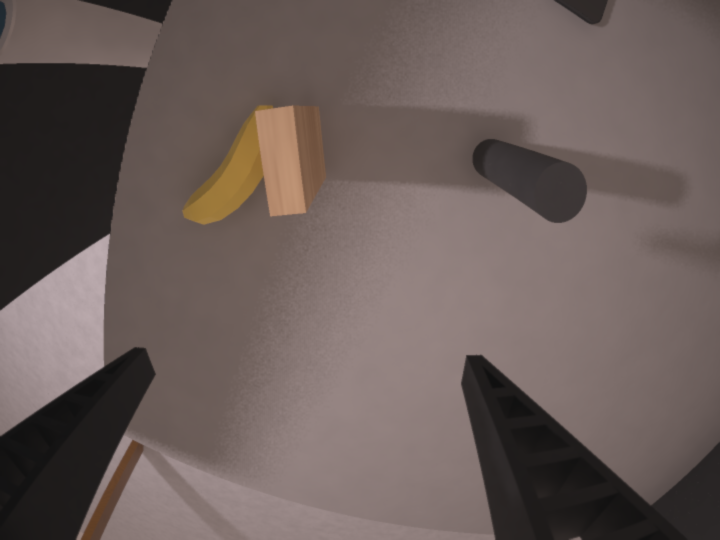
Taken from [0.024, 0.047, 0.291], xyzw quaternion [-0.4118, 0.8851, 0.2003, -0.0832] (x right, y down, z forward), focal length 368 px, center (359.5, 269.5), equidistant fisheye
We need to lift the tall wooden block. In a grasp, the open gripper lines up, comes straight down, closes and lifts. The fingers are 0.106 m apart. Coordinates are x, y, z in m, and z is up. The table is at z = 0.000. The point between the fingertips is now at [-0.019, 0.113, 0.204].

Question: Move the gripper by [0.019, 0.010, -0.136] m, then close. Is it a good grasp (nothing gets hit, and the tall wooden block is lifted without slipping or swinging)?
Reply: No
